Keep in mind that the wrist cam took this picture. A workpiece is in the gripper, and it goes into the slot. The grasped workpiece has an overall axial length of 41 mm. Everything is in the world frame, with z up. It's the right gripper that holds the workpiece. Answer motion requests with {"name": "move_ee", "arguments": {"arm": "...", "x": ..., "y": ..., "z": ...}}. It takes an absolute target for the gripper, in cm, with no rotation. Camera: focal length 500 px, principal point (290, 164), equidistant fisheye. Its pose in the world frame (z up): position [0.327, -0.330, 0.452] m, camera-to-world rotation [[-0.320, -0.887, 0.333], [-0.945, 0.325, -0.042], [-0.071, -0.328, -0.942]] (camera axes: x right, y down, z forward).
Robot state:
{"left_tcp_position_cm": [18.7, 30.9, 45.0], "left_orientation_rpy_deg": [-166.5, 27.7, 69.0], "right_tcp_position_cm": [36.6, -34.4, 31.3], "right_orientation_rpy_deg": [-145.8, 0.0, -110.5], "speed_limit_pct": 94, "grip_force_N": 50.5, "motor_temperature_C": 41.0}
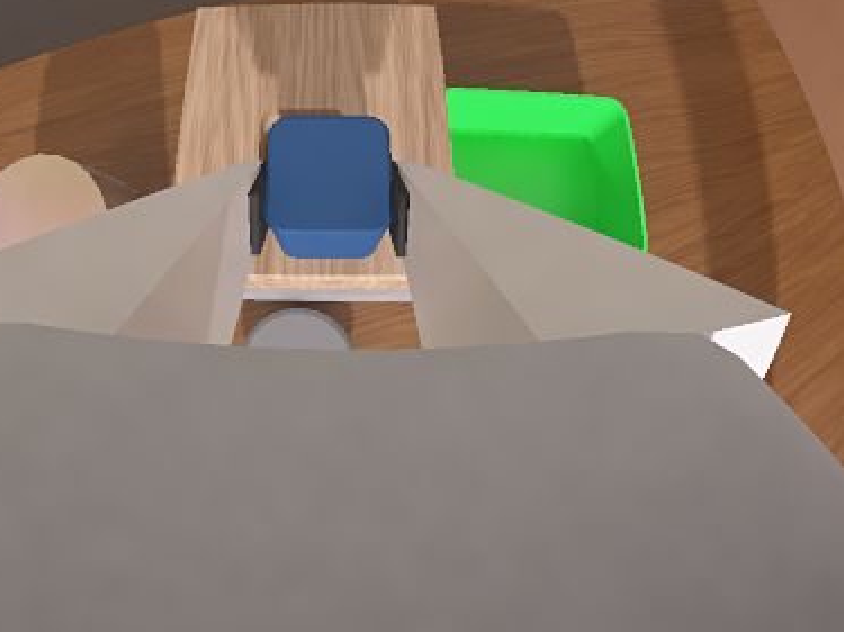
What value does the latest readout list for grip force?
50.5 N
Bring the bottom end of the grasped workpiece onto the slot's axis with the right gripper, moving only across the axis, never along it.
{"name": "move_ee", "arguments": {"arm": "right", "x": 39.4, "y": -34.4, "z": 31.3}}
